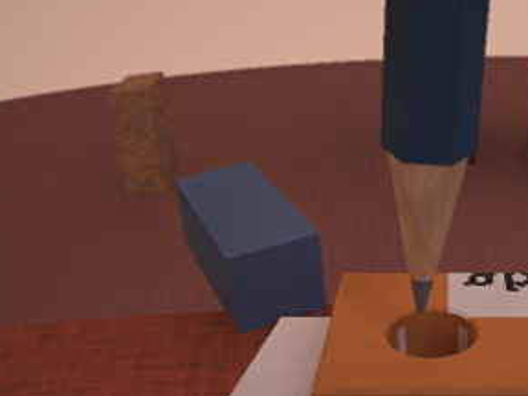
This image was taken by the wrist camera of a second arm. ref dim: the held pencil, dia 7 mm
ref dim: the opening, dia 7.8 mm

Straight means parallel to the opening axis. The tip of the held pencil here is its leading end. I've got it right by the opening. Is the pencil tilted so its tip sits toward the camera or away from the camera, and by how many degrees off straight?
Tip away from the camera, 5°
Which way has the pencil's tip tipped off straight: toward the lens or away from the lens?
Away from the lens, by 5°.
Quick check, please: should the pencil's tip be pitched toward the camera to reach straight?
Yes
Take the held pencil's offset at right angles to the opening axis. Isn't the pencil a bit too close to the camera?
Yes
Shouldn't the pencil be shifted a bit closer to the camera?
No
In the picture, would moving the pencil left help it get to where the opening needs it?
No
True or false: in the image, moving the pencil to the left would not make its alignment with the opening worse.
False
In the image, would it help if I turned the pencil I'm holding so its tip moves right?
Yes
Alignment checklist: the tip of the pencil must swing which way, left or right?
right
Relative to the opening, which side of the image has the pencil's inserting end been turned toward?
Left
